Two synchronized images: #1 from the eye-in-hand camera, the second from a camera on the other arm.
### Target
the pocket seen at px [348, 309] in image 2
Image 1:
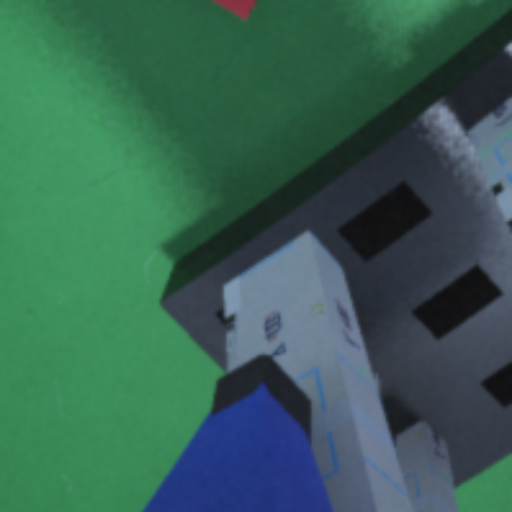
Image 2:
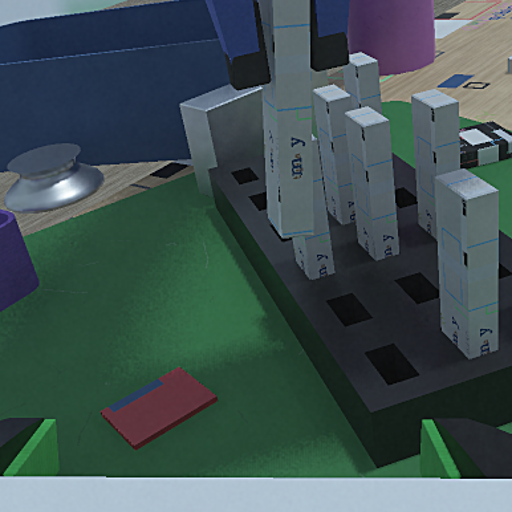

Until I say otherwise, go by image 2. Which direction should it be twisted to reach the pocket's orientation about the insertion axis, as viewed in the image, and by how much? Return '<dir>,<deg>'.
counterclockwise,3
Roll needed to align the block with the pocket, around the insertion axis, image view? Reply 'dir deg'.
ccw 3
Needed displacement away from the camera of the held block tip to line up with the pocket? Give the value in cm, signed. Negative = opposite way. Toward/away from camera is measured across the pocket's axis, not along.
1.40
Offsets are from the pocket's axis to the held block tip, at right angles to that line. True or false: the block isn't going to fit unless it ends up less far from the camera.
False
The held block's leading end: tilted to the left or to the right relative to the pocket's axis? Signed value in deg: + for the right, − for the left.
-7
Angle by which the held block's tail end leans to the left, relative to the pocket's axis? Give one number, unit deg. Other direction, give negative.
-7
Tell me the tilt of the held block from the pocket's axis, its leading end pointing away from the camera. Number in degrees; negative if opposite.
-5
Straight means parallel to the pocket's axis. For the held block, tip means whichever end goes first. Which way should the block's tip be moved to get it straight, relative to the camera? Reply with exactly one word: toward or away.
away
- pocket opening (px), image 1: (384, 222)
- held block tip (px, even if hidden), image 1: (282, 275)
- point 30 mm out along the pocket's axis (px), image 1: (393, 289)
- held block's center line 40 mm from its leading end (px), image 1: (309, 432)
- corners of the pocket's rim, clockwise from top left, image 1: (335, 230), (404, 180), (433, 213), (365, 262)
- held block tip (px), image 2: (290, 226)
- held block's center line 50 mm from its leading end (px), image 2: (283, 42)
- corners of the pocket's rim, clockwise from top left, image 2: (325, 300), (352, 292), (373, 318), (344, 326)
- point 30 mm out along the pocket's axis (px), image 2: (338, 227)
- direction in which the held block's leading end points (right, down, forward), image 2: [0.05, 0.89, 0.45]
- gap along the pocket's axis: 3.97 cm
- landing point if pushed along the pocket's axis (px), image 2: (308, 339)
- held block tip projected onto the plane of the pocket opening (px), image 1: (293, 188)
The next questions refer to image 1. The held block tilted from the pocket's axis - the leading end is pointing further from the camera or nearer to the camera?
nearer
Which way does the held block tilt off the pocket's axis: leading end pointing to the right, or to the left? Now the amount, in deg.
left, 7°
